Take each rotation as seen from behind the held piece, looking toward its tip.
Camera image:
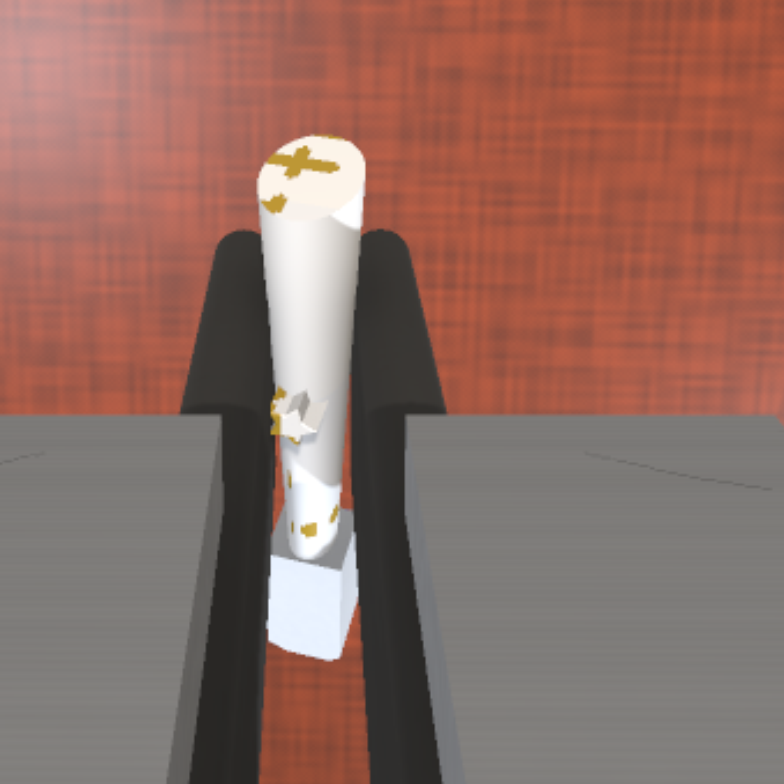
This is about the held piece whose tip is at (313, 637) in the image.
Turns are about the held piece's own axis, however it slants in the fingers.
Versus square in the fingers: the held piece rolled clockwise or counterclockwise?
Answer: clockwise
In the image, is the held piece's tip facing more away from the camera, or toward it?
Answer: away
